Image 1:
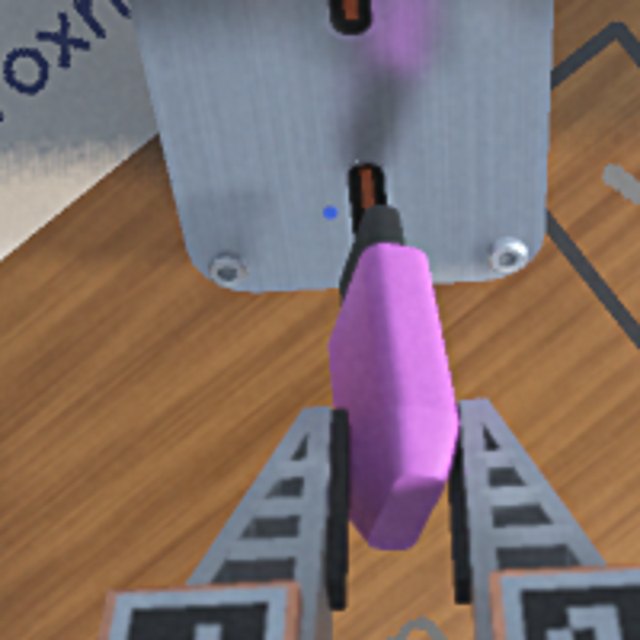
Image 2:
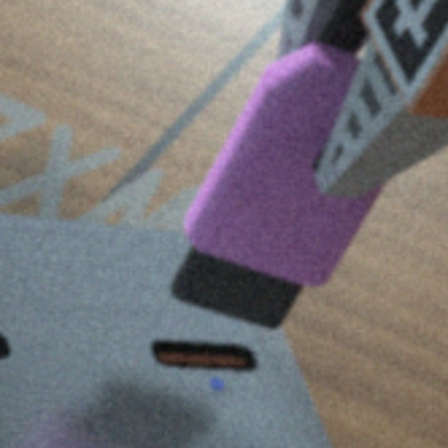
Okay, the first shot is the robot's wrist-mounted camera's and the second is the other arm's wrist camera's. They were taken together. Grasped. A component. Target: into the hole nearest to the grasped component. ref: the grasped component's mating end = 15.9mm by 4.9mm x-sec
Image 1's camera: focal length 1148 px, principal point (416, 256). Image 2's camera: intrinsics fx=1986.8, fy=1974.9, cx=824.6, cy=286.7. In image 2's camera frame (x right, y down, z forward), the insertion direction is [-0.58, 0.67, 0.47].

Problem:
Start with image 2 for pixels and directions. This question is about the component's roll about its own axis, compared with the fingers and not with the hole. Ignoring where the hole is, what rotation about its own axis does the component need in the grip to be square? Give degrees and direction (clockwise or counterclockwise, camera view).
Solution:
20° counterclockwise
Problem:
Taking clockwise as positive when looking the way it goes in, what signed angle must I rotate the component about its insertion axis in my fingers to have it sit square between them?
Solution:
-20°
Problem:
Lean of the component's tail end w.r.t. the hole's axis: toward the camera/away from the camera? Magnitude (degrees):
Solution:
5 deg away
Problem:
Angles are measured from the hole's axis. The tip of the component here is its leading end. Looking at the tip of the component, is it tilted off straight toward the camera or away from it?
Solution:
Toward
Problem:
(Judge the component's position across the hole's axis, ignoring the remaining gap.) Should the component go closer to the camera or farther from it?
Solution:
Farther
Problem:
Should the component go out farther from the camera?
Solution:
Yes
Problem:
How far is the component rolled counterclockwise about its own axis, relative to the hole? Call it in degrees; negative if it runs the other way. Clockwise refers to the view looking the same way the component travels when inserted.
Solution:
-20
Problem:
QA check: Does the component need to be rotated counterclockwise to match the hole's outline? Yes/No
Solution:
Yes
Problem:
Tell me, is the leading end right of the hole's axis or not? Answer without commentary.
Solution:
No
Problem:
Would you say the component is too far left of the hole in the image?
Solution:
Yes
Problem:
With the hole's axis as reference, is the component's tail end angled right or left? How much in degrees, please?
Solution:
3 deg left
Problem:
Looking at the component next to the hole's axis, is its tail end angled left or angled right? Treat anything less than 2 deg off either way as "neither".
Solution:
Left
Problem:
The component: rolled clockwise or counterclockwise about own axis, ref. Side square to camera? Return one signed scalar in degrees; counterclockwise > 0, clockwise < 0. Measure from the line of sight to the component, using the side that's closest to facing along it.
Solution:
17
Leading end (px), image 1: (368, 249)
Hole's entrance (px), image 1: (369, 210)
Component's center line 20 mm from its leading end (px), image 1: (384, 359)
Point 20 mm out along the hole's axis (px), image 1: (368, 309)
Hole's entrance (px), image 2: (204, 355)
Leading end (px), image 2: (225, 306)
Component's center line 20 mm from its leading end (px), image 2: (287, 197)
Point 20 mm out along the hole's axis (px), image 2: (267, 260)
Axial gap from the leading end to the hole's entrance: 10 mm
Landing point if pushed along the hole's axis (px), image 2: (193, 354)
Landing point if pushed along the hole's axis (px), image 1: (369, 200)
